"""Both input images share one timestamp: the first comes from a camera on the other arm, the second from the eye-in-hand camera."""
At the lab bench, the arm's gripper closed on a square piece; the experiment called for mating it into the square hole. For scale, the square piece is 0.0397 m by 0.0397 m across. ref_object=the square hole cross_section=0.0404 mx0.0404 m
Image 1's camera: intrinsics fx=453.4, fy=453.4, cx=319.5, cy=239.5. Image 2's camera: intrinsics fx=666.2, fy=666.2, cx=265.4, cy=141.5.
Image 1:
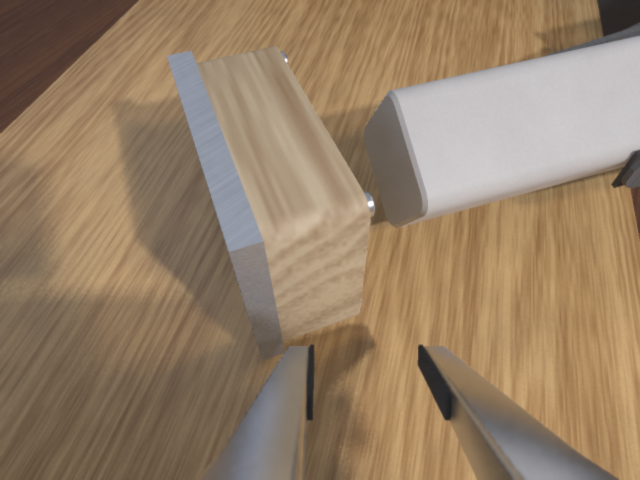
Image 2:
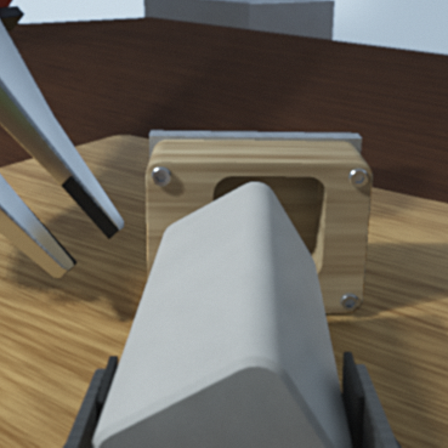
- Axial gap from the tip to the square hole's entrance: 23.0 mm

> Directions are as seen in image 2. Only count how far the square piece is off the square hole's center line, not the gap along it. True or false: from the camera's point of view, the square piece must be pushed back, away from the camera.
True

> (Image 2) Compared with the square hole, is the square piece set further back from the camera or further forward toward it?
Further forward
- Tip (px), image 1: (389, 166)
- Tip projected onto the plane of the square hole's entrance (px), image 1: (325, 184)
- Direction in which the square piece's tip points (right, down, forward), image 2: [-0.01, -0.25, 0.97]

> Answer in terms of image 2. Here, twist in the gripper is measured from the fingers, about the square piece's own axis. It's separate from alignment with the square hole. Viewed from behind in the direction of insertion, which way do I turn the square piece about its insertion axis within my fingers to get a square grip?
Clockwise

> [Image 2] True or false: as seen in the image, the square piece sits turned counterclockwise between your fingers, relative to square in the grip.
True

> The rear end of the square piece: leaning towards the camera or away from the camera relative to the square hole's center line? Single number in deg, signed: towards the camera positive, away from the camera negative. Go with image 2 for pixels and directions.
1

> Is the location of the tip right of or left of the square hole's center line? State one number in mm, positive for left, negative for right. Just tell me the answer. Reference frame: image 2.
10.9

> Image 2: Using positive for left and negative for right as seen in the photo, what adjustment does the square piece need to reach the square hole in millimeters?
-10.9 mm
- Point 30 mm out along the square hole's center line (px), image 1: (393, 143)

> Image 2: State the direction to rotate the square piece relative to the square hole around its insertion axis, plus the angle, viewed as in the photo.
clockwise, 31°

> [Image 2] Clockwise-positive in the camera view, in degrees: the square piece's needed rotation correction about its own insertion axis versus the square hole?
31°
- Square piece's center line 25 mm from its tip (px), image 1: (457, 149)
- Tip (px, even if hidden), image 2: (240, 253)
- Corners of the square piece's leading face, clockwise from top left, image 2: (160, 233), (261, 178), (317, 272), (219, 323)
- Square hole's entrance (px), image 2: (268, 229)
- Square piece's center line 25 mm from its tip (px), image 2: (238, 288)

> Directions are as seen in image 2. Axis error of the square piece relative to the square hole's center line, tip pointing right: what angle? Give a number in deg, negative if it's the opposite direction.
3

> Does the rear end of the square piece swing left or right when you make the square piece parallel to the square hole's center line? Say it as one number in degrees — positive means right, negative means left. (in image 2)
3
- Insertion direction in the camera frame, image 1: [-0.94, 0.29, -0.20]
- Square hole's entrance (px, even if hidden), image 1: (313, 165)
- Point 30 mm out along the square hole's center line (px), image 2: (276, 266)
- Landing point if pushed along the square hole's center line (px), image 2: (237, 225)

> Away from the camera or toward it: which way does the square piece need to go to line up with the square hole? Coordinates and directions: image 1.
away
